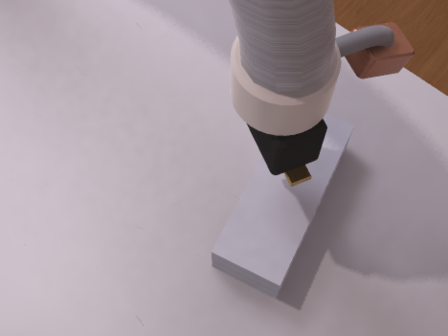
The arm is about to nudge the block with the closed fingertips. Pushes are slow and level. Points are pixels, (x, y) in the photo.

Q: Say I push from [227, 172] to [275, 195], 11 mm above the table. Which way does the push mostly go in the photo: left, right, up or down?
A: right

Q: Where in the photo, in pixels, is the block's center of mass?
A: [284, 195]

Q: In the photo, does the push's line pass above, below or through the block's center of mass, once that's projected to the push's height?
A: Through it

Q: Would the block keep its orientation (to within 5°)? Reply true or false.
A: true
